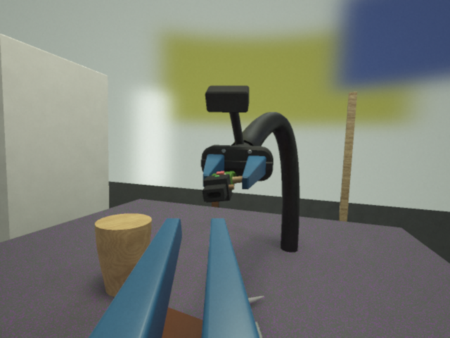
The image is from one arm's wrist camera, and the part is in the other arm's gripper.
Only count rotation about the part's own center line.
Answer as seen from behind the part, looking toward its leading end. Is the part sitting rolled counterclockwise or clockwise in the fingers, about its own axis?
Clockwise
